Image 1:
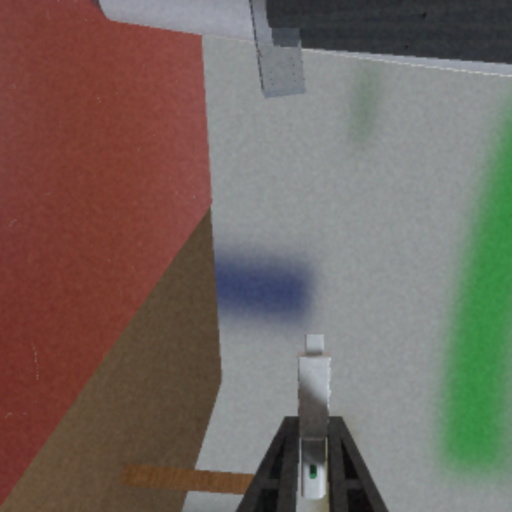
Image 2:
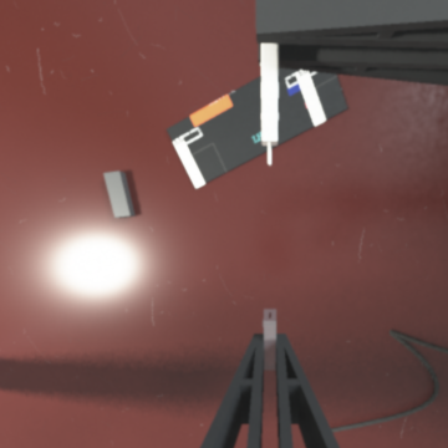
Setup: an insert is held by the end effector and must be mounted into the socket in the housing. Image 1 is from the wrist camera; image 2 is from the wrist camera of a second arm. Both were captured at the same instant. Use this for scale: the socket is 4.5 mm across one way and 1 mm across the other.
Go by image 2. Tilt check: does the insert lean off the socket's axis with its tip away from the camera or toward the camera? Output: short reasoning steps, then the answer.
If it were straight, the insert would be seen about 88° from end-on
It's seen about 95° from end-on
Its rear end leans 95 - 88 = 7° away from the camera, so its tip points toward the camera
Answer: toward
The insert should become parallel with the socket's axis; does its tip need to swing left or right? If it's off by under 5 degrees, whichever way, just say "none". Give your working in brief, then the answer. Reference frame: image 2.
Tip at [269, 165]
20 mm back along its center line: [269, 76]
If it were straight, that would be at [269, 73]
The difference has a component of 0.0 px right
At about 4.01 px/mm, that's 0.0 / 4.01 = 0.0 mm
Its rear end leans asin(0.0 / 20) = 0° that way
Answer: none
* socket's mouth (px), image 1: [284, 92]
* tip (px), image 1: [314, 334]
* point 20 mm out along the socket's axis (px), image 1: [298, 204]
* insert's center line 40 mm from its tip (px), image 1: [313, 466]
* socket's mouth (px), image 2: [269, 315]
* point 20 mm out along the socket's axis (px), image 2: [269, 264]
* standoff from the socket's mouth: 49.5 mm
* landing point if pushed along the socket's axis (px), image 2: [269, 315]
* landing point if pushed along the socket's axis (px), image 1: [284, 92]
